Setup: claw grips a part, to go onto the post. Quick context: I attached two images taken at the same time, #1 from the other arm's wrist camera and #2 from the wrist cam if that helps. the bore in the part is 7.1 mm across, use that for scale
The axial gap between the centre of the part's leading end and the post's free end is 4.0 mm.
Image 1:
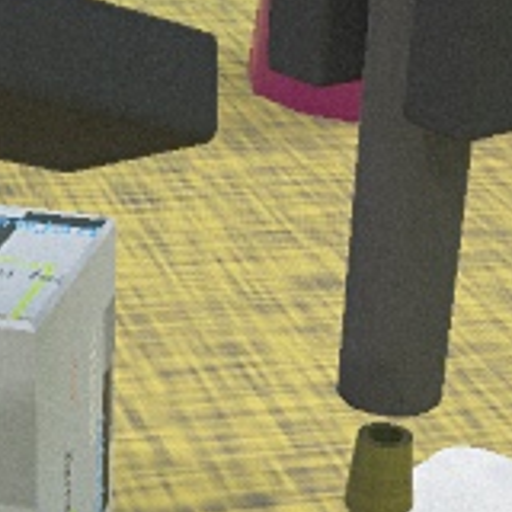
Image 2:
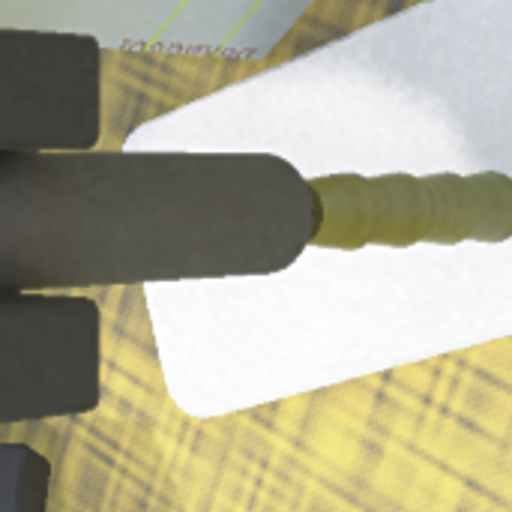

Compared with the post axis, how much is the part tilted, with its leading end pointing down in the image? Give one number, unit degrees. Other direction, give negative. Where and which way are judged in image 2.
0
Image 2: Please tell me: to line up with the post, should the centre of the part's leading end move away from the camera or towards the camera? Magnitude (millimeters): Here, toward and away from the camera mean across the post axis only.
0.0 mm
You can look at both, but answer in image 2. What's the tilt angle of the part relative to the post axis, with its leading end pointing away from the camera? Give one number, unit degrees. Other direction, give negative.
0
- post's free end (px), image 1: (385, 435)
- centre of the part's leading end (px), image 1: (389, 395)
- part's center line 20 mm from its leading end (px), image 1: (410, 185)
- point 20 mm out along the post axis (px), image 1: (406, 229)
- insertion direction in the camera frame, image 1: [-0.03, 0.86, 0.50]
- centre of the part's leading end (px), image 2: (266, 213)
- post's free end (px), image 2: (297, 212)
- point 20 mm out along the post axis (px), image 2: (130, 217)
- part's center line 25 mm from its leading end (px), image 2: (43, 219)
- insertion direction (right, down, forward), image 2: [0.70, 0.00, 0.72]
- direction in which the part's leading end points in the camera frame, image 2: [0.70, 0.00, 0.72]
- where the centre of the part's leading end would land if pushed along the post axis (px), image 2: (297, 212)
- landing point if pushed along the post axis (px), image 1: (385, 435)
